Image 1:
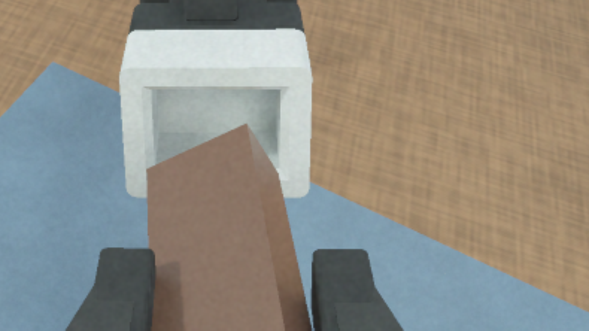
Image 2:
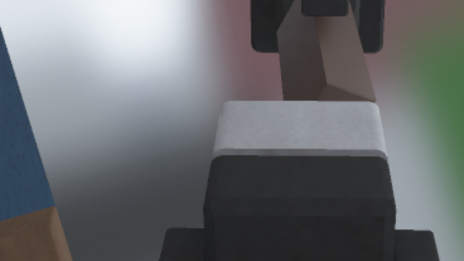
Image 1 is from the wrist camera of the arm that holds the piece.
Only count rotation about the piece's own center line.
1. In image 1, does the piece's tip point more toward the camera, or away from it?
Away
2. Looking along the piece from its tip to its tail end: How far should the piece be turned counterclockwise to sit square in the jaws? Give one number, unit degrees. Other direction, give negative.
26
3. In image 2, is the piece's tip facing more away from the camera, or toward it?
Toward
